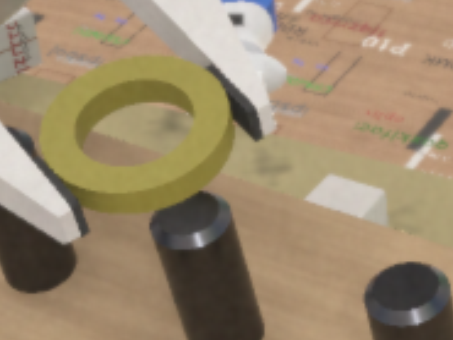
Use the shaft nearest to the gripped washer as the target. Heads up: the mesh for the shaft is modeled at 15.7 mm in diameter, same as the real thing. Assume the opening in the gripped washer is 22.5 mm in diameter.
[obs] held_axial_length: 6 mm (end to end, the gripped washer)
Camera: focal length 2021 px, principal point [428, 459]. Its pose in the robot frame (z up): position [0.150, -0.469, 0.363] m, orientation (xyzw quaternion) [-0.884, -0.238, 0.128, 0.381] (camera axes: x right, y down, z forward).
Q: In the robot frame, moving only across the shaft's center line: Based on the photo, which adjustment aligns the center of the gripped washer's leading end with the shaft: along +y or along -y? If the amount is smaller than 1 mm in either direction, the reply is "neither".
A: -y
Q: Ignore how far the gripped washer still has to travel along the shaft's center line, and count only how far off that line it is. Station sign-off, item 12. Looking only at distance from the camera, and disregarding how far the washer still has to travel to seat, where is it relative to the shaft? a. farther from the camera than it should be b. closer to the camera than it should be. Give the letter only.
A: a
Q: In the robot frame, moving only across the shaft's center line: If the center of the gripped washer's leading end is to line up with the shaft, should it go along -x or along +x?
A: +x
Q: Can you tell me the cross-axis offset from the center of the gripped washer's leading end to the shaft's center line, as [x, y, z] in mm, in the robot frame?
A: [10.3, -3.4, -0.6]
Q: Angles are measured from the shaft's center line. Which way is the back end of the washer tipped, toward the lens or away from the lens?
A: Toward the lens
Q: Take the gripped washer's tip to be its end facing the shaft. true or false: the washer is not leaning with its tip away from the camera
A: false
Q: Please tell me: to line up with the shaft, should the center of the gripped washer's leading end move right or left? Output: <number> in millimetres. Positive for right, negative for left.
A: +4.5
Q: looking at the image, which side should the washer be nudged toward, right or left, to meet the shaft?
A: right
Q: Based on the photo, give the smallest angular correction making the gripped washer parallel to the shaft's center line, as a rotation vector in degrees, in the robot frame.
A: [-2, -3, 0]
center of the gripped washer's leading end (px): [141, 145]
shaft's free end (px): [188, 212]
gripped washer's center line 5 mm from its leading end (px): [135, 126]
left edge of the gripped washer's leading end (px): [49, 172]
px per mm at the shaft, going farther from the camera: 3.6
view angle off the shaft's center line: 48 degrees
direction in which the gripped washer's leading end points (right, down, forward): [0.11, 0.58, 0.81]
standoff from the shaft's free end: 10.5 mm
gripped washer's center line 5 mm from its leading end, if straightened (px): [134, 125]
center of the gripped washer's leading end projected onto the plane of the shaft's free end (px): [154, 186]
